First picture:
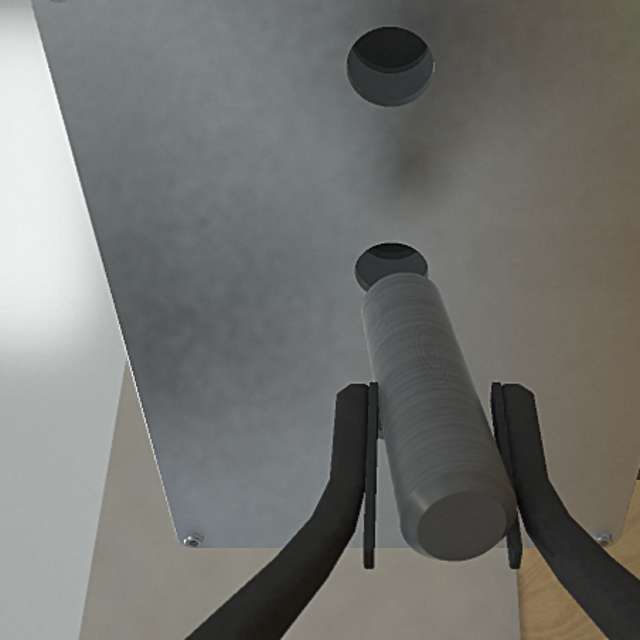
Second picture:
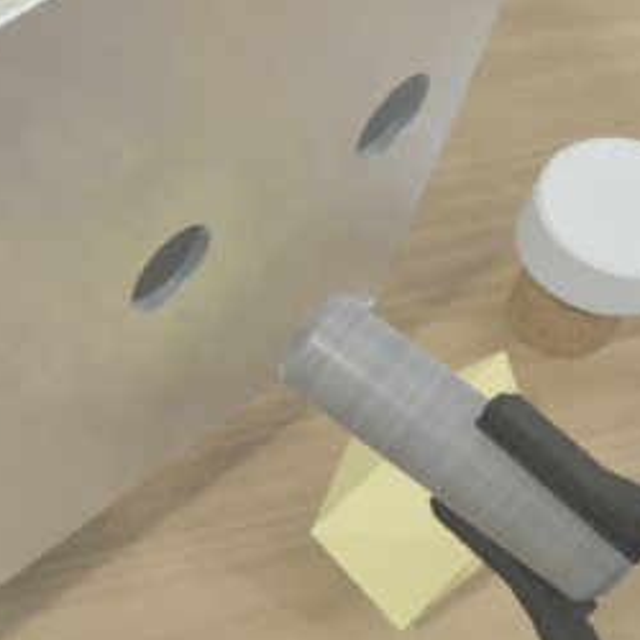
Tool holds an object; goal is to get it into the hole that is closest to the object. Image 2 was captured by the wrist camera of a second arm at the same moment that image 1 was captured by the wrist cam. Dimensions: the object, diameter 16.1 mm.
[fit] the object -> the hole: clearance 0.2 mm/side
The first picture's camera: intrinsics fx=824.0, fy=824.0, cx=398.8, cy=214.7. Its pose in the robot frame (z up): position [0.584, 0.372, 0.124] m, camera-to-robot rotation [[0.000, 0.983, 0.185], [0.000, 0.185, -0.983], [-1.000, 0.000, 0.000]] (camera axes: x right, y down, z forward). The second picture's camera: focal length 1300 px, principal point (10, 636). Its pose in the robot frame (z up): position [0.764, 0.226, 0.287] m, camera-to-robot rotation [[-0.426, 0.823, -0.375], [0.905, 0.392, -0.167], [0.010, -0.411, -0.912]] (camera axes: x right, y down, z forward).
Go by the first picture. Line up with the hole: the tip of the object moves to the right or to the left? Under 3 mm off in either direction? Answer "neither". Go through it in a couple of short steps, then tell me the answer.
Tip at (400, 303), hole at (391, 271)
Gap along the axis ≈ 20.7 mm
Pushed straight in, it lands at (400, 239)
Its miss has a component of 9.0 px to the right
Scale that way ≈ 4.54 px/mm
Offset = 9.0 / 4.54 = 2.0 mm
Final answer: neither

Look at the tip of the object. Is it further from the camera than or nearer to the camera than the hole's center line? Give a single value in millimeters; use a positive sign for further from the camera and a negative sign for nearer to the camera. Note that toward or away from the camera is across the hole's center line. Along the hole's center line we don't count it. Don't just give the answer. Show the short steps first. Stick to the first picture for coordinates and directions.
The first picture: tip at (400, 303), hole at (391, 271)
The second picture: tip at (304, 331), hole at (171, 269)
Let g be the gap along the axis, d the offset away from the first picture's camera, and s the offset to the right in the first picture
s ≈ 2.0 mm
In the first picture it looks 6.2 mm out along the axis: 0.64 g + 0.77 d - 0.01 s = 6.2
In the second picture it looks 21.6 mm out along the axis: 0.91 g - 0.23 d + 0.34 s = 21.6
Solving: g = 20.7 mm, d = -9.1 mm
Final answer: -9.1

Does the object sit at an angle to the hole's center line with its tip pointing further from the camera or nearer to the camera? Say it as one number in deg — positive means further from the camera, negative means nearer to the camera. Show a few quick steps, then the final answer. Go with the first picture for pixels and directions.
If it were straight, the object would be seen about 42° from end-on
It's seen about 31° from end-on
Its tail end leans 42 - 31 = 11° nearer to the camera, so its tip points further from the camera
Final answer: 11
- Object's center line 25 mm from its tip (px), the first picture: (421, 377)
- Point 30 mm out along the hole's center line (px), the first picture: (390, 370)
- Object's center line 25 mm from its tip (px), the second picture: (435, 429)
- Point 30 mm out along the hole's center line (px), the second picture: (307, 394)
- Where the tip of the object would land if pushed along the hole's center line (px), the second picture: (212, 249)

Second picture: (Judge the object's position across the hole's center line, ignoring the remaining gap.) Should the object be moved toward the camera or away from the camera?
toward the camera
